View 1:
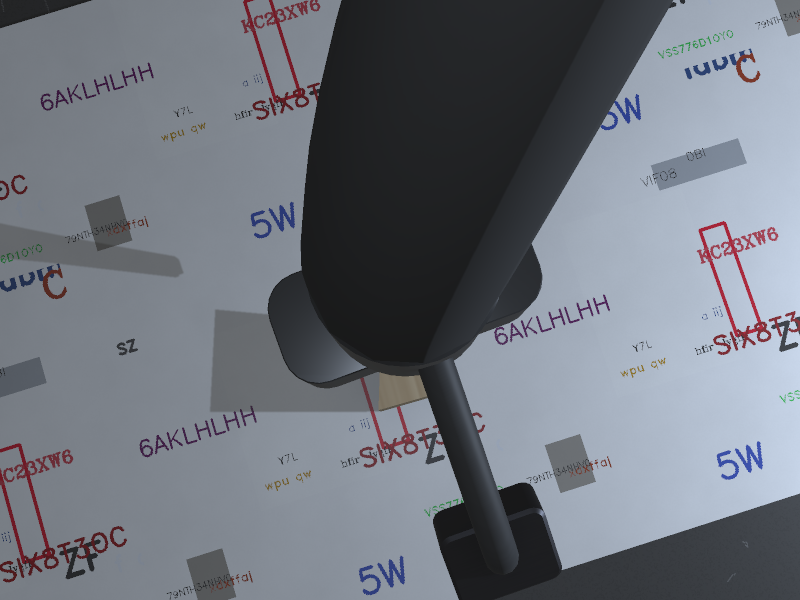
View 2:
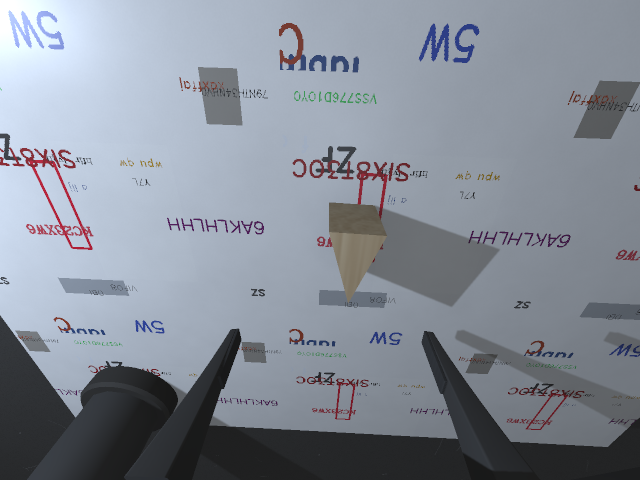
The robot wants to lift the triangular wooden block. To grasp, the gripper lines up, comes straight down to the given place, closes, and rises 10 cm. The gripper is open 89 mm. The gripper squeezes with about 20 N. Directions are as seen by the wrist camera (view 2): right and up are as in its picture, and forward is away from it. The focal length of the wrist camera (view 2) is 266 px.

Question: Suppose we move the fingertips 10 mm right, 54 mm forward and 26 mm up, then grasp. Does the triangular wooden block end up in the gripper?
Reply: Yes

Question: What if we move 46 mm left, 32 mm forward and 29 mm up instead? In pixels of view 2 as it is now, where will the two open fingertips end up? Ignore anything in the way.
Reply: [180, 268] and [325, 269]

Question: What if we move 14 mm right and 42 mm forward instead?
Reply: [281, 311] and [419, 312]

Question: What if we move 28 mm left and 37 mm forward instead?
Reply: [213, 313] and [354, 314]
